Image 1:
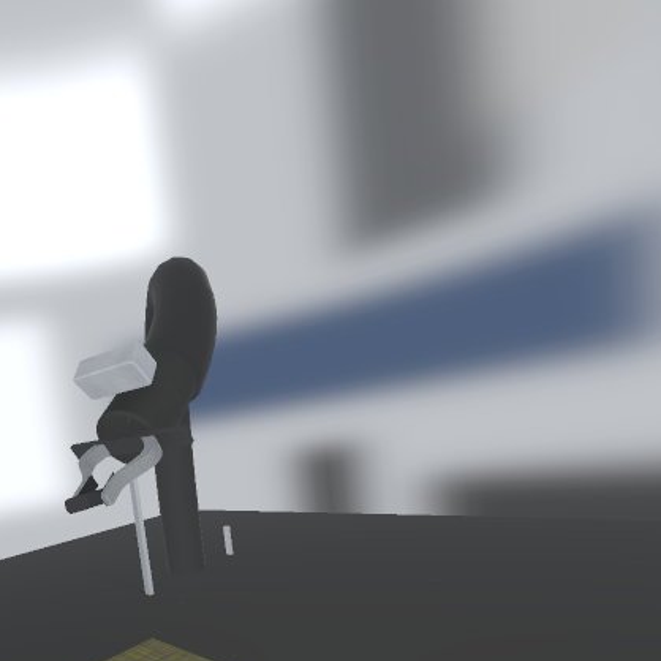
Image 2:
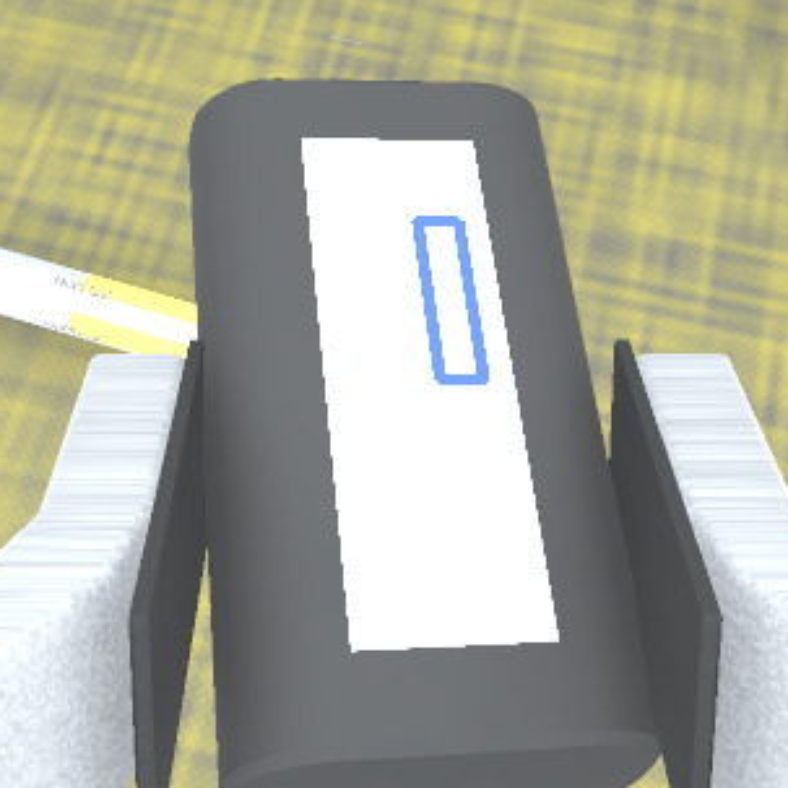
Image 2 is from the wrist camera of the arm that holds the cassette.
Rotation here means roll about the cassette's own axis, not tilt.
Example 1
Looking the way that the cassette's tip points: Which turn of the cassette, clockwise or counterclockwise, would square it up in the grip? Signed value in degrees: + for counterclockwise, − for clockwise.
10
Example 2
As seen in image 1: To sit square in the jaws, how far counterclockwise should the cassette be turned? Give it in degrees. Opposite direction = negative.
-10
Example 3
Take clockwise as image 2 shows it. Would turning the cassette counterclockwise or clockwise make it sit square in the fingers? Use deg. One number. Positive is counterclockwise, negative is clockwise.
10
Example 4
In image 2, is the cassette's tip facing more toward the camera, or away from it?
away
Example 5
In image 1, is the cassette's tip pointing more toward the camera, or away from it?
toward
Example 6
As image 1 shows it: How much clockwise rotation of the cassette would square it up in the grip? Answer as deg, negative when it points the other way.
10
